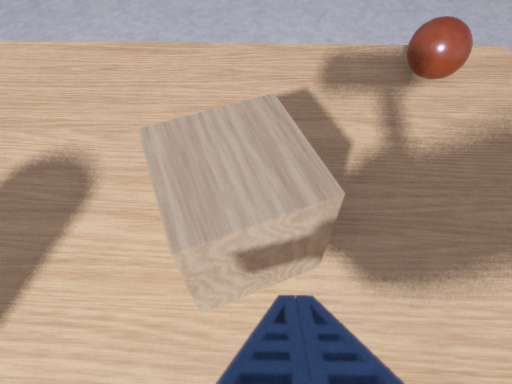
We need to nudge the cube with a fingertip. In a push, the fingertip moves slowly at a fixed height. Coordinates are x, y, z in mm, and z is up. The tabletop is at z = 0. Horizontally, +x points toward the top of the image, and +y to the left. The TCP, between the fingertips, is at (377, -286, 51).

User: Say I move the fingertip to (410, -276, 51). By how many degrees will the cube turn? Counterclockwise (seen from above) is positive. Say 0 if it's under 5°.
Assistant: 0
